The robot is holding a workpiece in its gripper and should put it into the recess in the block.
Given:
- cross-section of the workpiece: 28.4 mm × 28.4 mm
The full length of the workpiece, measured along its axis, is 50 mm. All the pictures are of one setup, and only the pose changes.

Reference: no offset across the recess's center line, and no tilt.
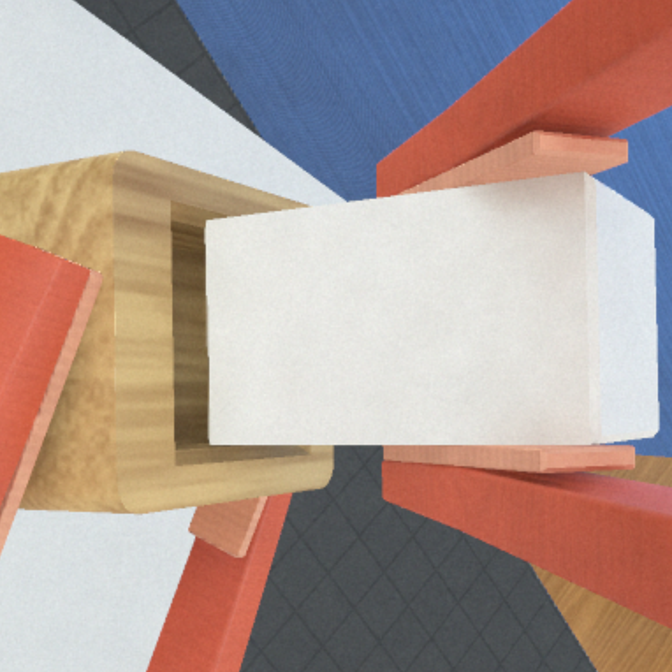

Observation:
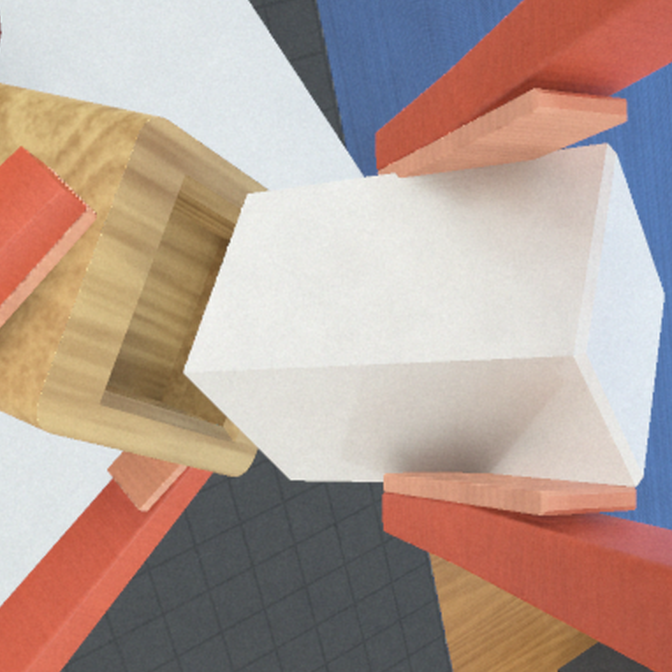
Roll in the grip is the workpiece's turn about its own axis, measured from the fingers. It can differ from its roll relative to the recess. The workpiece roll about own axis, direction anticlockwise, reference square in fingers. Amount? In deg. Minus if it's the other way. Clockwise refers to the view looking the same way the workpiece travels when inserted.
-31
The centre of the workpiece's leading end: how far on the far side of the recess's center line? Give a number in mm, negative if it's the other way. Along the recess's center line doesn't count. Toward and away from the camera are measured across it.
-5.5
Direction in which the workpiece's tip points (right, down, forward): [-0.87, 0.02, 0.49]
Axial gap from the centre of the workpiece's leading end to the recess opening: 14.0 mm

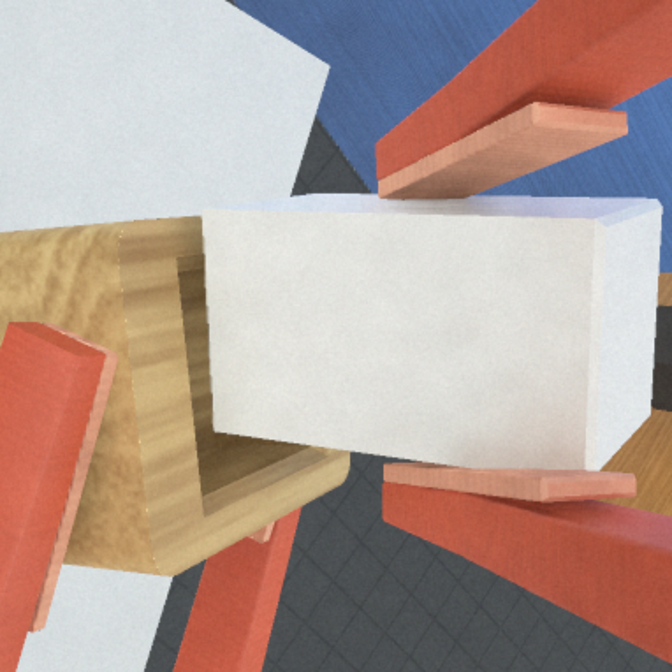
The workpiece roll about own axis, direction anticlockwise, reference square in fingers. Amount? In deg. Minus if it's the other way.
14
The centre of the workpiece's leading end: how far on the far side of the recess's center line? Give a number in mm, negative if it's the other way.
-1.5
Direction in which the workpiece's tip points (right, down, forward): [-0.88, -0.10, 0.47]
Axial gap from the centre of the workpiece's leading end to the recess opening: 1.4 mm

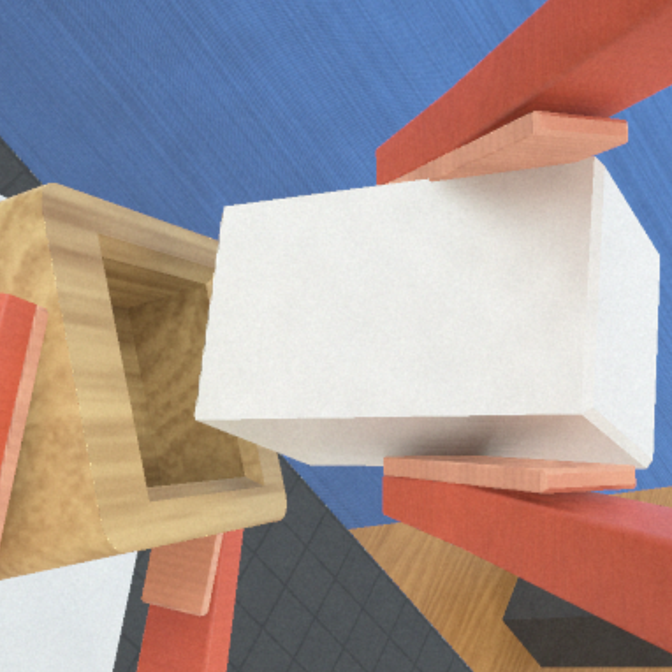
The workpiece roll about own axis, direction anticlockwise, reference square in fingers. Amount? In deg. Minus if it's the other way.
-14
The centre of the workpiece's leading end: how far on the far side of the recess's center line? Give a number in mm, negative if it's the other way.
6.3
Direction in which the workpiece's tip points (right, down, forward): [-0.87, 0.02, 0.49]
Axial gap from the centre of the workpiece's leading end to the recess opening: 9.0 mm

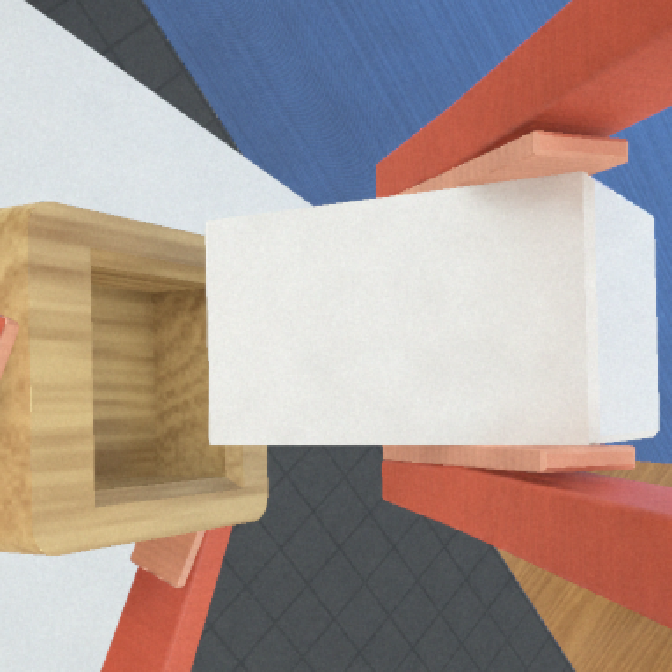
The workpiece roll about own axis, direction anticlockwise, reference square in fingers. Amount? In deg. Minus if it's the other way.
0
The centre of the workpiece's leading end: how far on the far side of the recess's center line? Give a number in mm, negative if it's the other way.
3.0
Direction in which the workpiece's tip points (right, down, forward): [-0.87, 0.02, 0.50]
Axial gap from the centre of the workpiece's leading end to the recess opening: 13.7 mm

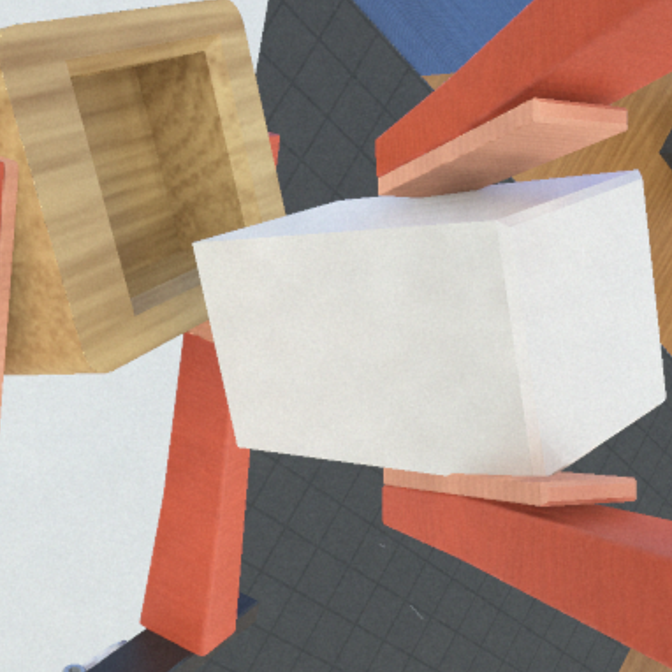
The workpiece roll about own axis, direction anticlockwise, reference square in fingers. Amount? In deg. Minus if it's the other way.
18
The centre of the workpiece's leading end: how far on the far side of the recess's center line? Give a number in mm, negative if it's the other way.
4.9
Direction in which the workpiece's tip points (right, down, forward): [-0.71, -0.06, 0.70]
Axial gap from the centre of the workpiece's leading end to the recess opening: 12.1 mm

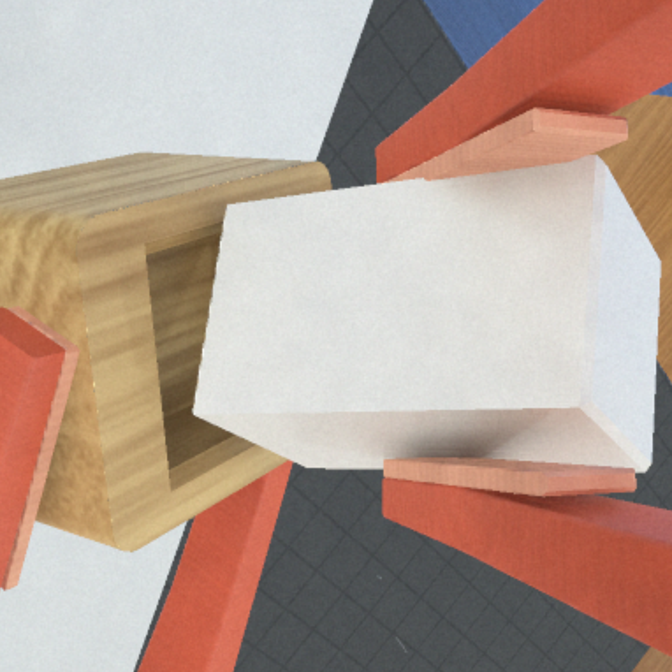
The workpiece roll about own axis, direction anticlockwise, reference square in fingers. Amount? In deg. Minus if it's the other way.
-17
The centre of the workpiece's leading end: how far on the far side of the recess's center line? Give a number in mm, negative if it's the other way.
0.5
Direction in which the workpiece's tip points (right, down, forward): [-0.87, 0.02, 0.49]
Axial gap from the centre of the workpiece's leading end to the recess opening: 3.8 mm

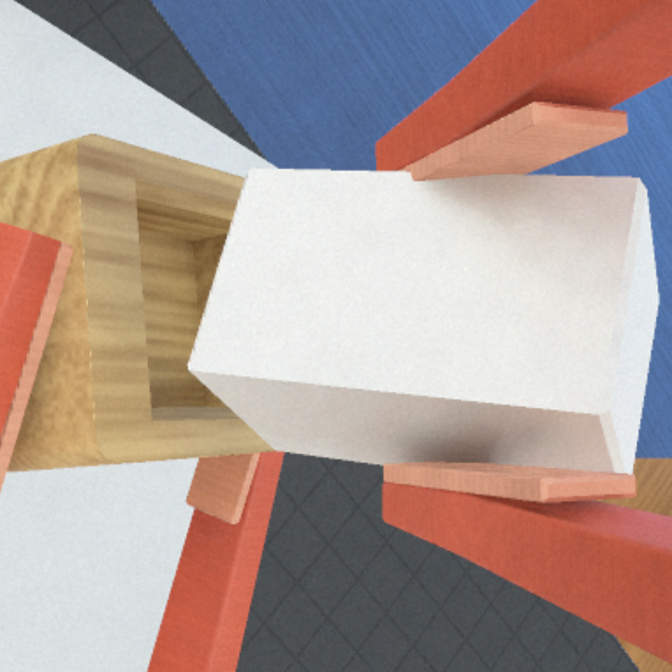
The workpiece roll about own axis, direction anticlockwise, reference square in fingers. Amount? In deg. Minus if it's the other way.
-22
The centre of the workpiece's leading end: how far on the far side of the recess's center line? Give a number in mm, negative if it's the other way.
-10.4
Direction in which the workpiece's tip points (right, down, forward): [-0.92, -0.10, 0.38]
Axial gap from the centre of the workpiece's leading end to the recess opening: 14.0 mm
